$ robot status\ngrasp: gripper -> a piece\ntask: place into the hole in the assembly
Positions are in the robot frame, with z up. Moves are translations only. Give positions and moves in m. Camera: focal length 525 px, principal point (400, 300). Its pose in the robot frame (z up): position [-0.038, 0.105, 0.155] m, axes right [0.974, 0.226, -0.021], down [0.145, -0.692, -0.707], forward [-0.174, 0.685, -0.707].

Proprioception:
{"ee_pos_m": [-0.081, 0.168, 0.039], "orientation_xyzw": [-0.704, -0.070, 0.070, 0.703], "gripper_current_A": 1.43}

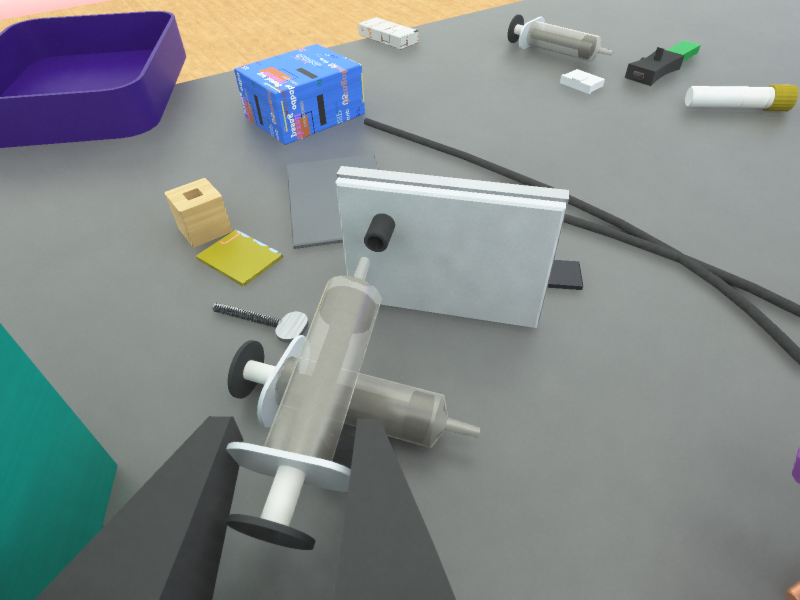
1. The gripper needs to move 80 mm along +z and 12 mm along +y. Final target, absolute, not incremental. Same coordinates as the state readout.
[-0.081, 0.180, 0.119]
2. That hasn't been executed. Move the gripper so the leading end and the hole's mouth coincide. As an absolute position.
[-0.082, 0.182, 0.035]
